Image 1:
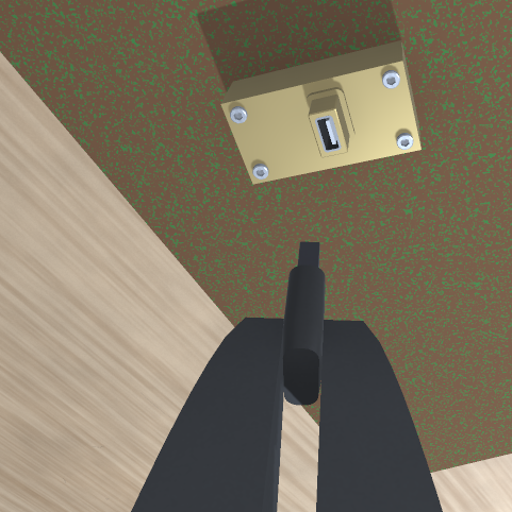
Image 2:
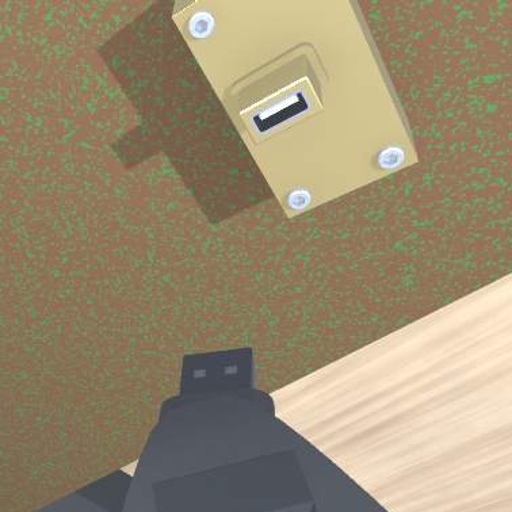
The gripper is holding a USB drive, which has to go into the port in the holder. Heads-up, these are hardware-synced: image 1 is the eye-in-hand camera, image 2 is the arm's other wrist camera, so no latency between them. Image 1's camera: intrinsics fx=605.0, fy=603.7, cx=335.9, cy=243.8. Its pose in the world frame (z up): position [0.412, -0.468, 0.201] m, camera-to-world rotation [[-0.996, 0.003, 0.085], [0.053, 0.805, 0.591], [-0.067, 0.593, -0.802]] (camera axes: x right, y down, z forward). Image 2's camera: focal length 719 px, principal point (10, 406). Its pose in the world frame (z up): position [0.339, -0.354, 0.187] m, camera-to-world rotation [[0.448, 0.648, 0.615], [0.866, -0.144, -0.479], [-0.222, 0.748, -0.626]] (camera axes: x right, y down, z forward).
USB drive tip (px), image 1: (309, 261)
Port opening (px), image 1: (328, 134)
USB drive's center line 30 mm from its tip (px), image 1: (302, 359)
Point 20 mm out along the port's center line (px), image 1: (323, 160)
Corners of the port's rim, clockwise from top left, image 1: (316, 120), (330, 117), (339, 147), (326, 150)
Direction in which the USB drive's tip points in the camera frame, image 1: [0.01, -0.60, 0.80]
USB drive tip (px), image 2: (218, 359)
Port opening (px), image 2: (280, 112)
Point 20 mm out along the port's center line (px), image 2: (281, 154)
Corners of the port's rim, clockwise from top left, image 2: (252, 117), (300, 91), (308, 107), (260, 133)
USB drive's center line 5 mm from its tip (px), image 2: (217, 378)
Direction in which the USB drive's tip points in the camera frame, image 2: [0.23, -0.71, 0.67]
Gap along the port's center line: 8.89 cm
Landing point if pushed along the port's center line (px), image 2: (233, 115)
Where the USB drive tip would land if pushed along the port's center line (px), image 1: (335, 105)
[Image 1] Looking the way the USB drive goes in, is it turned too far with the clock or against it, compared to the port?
With it
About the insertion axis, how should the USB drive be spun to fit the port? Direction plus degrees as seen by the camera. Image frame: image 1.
CCW 17°
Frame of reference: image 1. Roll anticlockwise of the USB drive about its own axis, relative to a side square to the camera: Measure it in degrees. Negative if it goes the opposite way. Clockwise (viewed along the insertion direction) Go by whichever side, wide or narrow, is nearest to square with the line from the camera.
3
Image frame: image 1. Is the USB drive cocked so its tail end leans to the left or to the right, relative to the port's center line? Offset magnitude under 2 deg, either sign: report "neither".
Right
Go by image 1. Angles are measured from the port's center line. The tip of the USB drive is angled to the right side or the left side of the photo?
It is angled to the left side.
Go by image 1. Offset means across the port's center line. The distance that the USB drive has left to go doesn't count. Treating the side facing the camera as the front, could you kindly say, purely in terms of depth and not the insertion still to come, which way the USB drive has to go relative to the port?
Toward the back
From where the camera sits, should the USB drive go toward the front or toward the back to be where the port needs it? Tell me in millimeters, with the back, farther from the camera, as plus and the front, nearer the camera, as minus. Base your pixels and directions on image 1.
+11.4 mm
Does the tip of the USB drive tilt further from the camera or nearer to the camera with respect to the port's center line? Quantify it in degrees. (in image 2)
Further, 3 deg
